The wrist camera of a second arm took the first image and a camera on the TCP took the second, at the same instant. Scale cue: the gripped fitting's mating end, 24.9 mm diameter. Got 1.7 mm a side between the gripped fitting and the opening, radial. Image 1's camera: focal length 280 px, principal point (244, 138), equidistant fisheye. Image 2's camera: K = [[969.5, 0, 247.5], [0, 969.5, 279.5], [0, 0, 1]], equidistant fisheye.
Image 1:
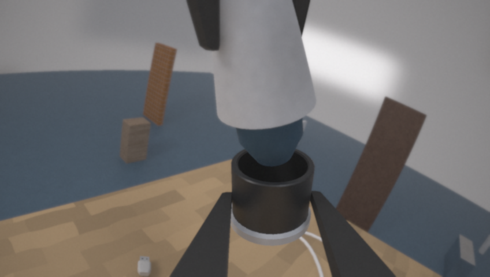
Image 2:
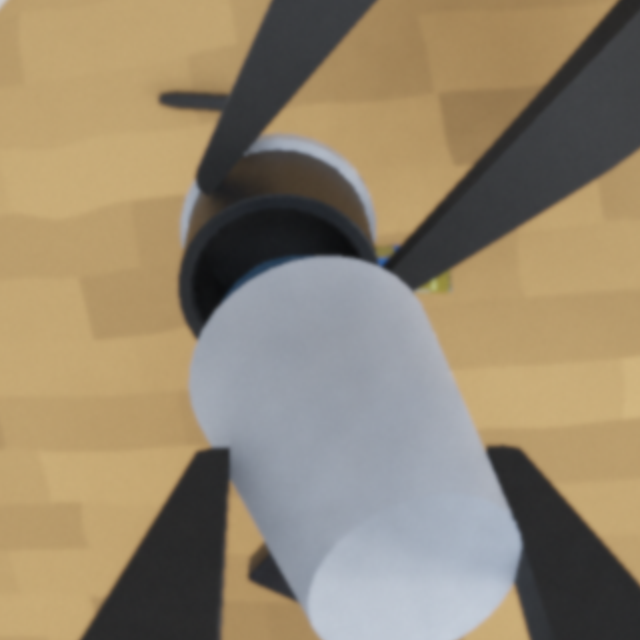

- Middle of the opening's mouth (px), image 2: (280, 291)
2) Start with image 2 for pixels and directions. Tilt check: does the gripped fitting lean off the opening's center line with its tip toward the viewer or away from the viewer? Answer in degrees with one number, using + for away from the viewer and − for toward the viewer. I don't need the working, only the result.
-1.0
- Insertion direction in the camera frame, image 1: [0.00, 0.91, 0.42]
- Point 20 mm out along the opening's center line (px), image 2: (281, 351)
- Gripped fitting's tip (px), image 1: (273, 154)
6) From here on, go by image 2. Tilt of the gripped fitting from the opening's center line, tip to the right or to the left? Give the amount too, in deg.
Left, 12.1 deg
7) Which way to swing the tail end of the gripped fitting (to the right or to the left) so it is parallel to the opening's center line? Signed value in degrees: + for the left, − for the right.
12.1
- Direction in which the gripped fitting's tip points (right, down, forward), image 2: [-0.19, -0.42, 0.88]
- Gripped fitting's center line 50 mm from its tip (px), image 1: (254, 28)
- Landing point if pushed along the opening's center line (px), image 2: (278, 292)
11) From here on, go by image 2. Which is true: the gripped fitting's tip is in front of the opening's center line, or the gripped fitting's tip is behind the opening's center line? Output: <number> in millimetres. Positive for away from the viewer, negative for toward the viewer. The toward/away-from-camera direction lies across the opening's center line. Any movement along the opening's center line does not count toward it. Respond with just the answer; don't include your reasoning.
0.1
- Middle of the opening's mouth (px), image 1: (273, 162)
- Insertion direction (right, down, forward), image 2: [0.02, -0.43, 0.90]
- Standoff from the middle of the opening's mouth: 3.3 mm
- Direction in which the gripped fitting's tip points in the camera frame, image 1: [0.17, 0.84, 0.52]
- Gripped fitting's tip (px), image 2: (279, 300)
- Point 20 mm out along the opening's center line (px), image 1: (275, 115)
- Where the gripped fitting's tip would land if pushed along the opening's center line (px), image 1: (273, 161)
